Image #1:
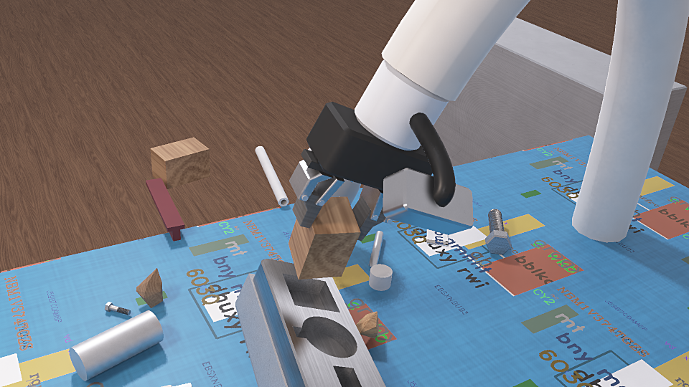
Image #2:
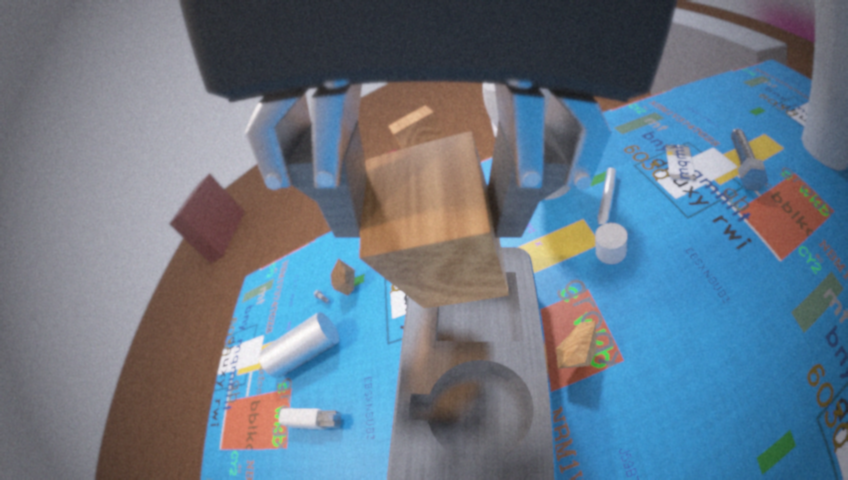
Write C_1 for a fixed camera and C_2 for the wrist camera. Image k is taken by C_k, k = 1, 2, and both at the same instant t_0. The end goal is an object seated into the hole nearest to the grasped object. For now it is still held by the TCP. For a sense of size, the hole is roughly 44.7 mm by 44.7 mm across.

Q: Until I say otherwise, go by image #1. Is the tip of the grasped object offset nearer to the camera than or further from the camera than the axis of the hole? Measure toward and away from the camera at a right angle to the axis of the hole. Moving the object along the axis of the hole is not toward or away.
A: Nearer
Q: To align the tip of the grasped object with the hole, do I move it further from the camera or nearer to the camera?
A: Further
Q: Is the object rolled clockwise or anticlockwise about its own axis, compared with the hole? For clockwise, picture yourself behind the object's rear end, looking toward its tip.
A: Anticlockwise
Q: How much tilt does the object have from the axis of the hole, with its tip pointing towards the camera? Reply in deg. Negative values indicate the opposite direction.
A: -22
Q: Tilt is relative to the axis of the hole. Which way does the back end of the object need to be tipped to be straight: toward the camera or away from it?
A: The back end needs to be tipped away from the camera.
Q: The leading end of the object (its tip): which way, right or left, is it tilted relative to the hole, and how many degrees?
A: Right, 4°
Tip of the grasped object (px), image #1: [314, 259]
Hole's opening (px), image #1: [310, 292]
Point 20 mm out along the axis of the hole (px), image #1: [320, 274]
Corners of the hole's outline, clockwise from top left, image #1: [282, 273], [325, 281], [340, 312], [294, 305]
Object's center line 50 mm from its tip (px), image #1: [329, 222]
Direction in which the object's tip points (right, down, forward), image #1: [-0.26, 0.68, 0.68]
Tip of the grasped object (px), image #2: [461, 262]
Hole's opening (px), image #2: [479, 304]
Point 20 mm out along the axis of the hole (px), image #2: [482, 282]
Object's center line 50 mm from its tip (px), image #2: [427, 204]
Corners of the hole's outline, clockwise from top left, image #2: [439, 271], [515, 272], [523, 341], [435, 340]
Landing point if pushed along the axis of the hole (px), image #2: [459, 300]
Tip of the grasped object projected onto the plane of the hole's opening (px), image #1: [299, 289]
